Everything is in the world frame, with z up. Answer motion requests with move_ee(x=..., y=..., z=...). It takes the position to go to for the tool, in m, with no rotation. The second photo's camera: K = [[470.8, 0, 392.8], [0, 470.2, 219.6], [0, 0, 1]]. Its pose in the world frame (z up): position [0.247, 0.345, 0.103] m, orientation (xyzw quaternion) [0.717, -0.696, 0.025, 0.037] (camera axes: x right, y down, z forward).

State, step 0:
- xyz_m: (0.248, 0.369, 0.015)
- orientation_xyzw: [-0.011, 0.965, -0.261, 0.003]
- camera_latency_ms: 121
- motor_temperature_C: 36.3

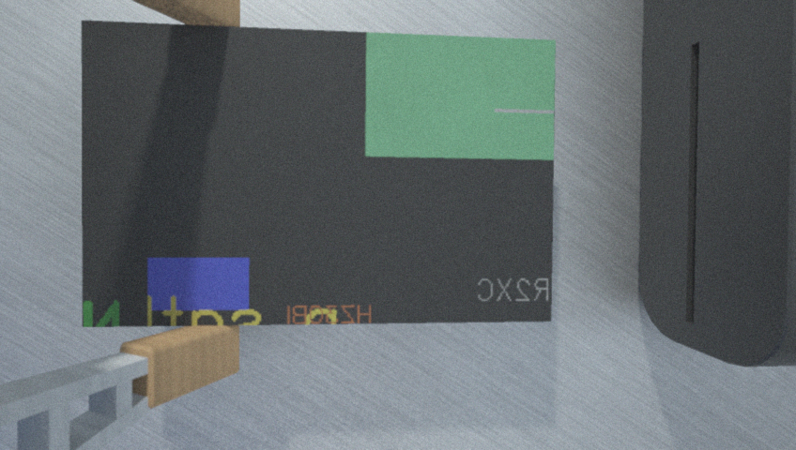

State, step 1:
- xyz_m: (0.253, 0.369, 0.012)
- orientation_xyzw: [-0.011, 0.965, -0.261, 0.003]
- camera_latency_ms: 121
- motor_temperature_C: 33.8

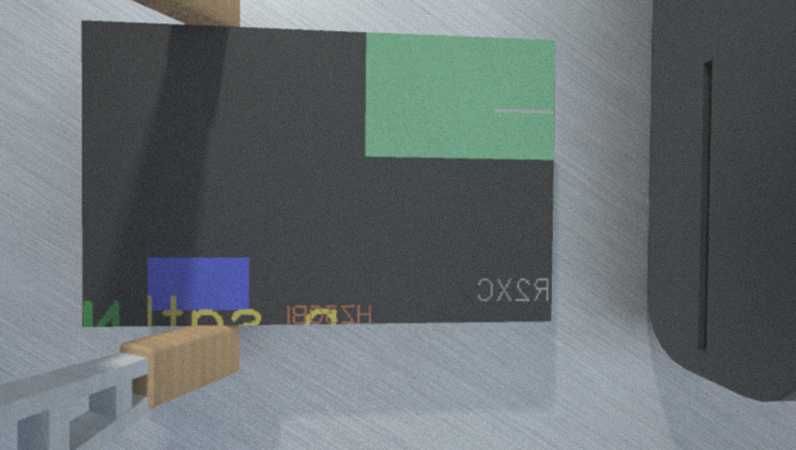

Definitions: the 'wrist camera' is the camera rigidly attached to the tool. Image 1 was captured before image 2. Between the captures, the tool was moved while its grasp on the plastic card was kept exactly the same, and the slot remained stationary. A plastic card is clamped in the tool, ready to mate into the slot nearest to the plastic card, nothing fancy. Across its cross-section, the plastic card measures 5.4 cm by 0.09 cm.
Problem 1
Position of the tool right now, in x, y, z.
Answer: (0.253, 0.369, 0.012)
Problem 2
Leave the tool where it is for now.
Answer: move_ee(x=0.253, y=0.369, z=0.012)
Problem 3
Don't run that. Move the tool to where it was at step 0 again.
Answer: move_ee(x=0.248, y=0.369, z=0.015)
